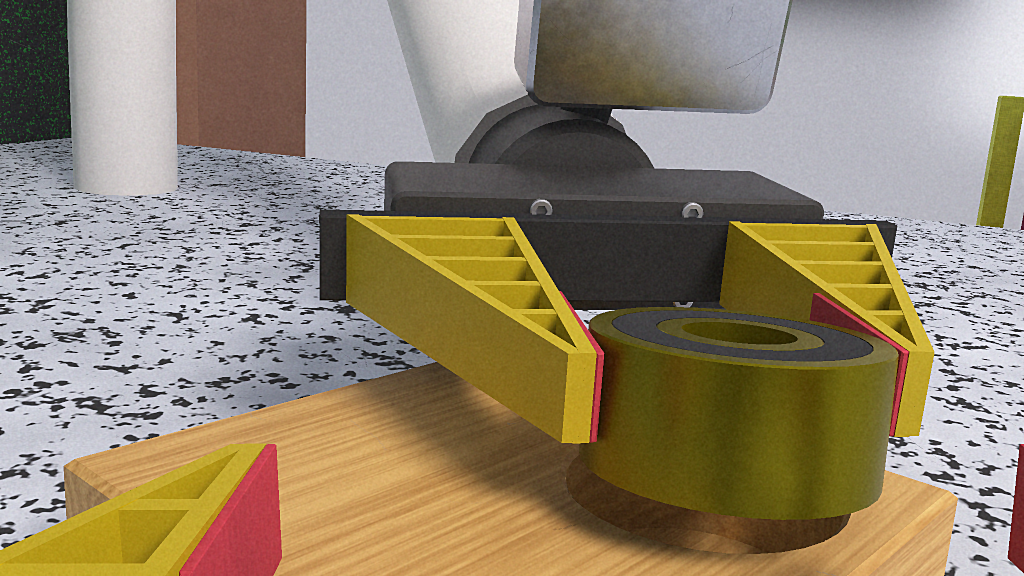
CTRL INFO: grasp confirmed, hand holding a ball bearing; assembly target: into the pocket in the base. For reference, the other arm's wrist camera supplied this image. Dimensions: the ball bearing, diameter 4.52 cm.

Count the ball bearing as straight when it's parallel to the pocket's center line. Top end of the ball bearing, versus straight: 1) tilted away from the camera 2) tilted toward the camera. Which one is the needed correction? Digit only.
2
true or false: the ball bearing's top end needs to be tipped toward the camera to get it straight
true
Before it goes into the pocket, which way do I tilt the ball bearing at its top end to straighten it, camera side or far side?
Camera side
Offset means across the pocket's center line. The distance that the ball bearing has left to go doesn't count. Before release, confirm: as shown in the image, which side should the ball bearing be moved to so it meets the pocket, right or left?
Left
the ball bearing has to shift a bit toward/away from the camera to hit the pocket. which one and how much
away, 12.9 mm
